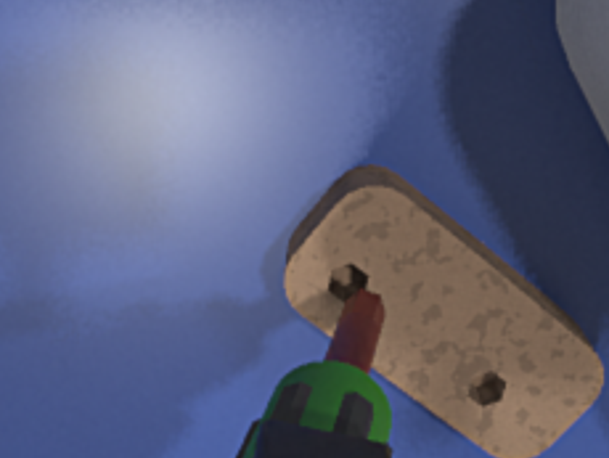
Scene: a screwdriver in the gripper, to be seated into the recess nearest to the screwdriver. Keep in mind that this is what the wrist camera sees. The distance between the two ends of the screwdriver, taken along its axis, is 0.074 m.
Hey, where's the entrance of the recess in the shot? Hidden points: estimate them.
(348, 283)

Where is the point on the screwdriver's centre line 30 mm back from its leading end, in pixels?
(336, 396)

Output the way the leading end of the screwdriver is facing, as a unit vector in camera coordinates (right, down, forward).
[0.23, -0.36, 0.90]

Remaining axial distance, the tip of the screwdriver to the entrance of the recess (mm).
8.4 mm

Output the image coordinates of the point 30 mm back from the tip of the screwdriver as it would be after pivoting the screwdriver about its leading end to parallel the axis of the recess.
(376, 392)

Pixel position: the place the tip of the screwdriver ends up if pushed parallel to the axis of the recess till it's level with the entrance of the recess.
(363, 287)

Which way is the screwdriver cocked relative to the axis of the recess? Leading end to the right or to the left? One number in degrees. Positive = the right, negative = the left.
10

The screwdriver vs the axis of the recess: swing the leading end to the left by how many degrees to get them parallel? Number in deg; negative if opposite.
10

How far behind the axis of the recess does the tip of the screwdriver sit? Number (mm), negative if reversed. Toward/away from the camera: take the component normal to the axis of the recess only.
1.1

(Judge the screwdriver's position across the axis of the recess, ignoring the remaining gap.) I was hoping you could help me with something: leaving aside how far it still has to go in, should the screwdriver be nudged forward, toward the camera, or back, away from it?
forward

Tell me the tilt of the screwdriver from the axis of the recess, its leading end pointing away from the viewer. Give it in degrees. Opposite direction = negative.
0
